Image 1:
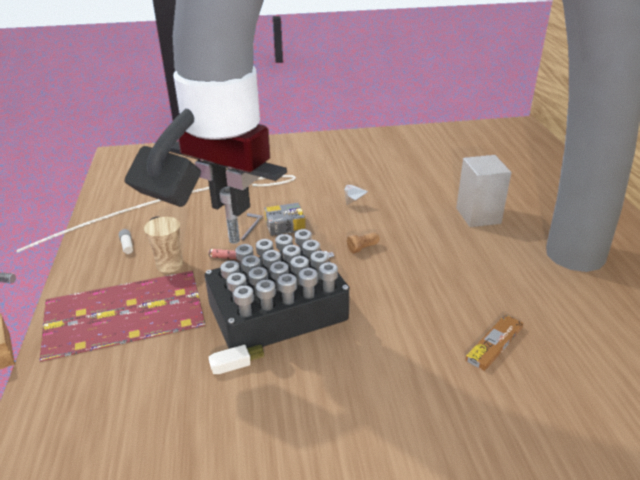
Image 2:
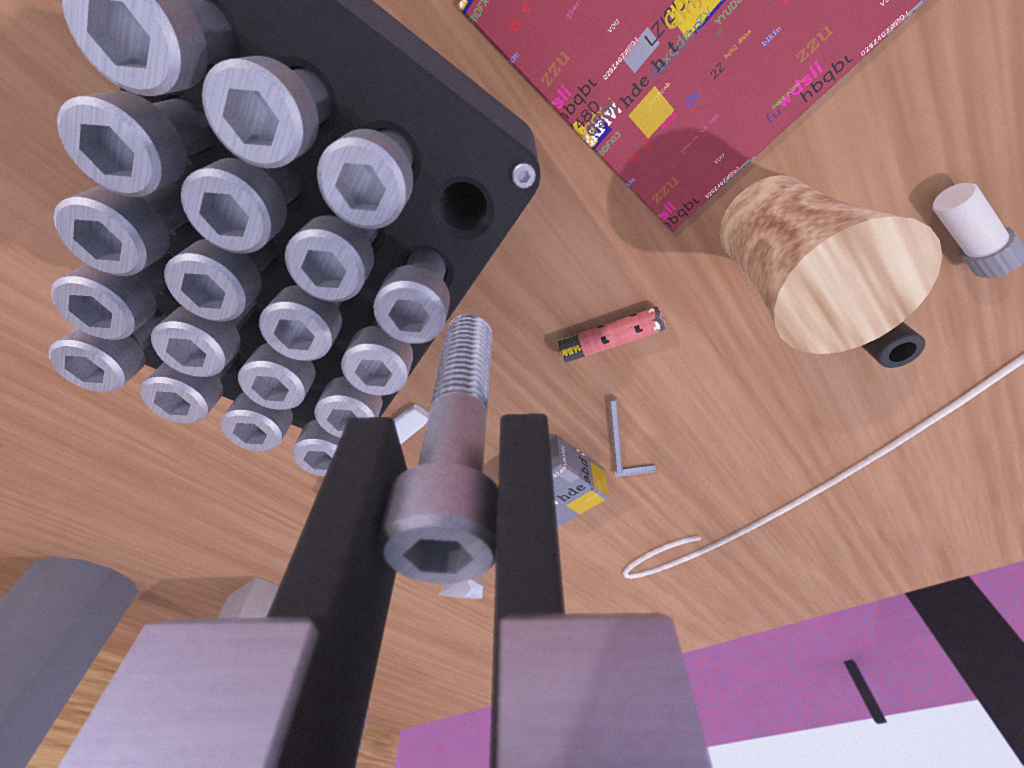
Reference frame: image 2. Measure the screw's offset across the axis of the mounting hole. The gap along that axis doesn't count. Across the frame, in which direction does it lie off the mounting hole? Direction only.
right
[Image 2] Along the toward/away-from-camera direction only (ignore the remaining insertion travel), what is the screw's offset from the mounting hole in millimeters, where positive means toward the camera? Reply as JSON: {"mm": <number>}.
{"mm": -20.9}
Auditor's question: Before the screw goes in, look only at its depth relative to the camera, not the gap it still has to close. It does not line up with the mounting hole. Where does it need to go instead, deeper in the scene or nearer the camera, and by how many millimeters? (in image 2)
Nearer the camera, 20.9 mm
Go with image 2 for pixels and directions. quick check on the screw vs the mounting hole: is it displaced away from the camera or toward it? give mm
away from the camera, 20.9 mm
